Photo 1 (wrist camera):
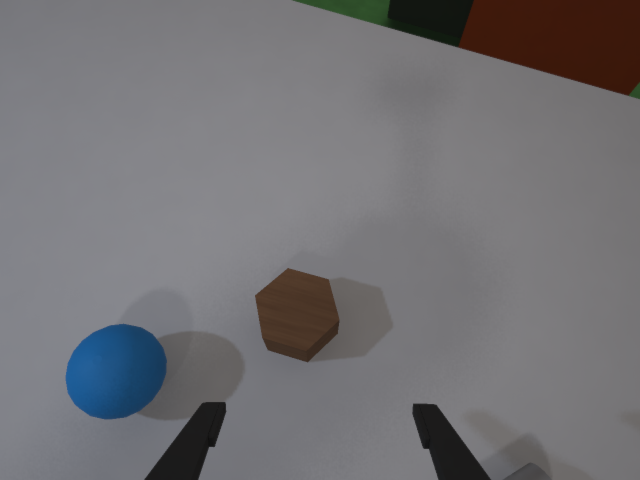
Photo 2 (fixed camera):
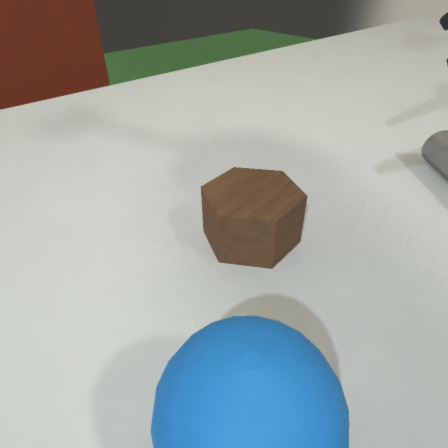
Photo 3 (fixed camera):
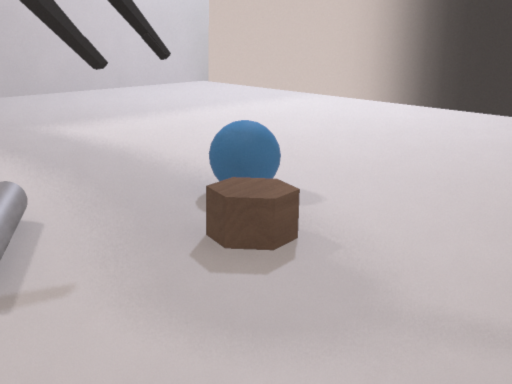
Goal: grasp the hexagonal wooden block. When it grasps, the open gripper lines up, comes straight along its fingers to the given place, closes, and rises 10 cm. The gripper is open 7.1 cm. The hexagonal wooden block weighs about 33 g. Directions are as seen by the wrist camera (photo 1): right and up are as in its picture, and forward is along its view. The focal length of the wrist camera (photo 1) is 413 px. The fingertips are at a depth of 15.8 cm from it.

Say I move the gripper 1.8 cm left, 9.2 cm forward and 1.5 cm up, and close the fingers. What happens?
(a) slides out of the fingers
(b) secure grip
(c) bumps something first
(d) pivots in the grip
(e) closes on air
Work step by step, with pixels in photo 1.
Open fingertips: (230, 321) and (348, 321)
Their height above the table: 2.5 cm
Way in: clear.
The fingers overlap it by 0.9 cm from their tips.
Width at the pads: 4.7 cm
Once gripped, the pads press on it about 5° from head-on.
Weight: about 33 g
Center of mass: (297, 315)
The pads can hold that.
Answer: b
